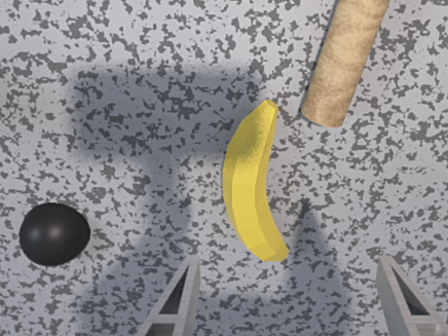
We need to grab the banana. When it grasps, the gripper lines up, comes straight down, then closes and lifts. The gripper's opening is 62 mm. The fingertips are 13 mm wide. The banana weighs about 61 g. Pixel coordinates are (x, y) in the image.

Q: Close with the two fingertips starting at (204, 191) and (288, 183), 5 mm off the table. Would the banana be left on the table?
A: No
